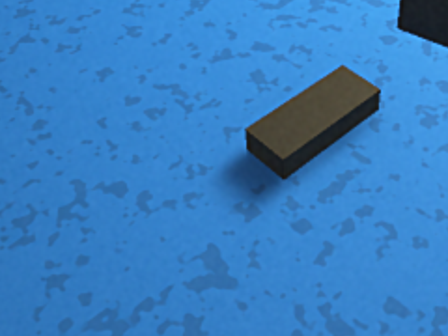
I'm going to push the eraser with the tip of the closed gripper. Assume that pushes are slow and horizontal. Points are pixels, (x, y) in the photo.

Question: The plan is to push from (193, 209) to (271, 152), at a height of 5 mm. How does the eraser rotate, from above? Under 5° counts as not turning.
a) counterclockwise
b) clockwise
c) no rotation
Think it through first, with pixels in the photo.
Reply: In the photo, it goes mostly right.
The center of mass is at (315, 118).
The push's line passes through the center of mass.
Pushing right, through the center of mass, slides it with almost no turn.
Answer: c
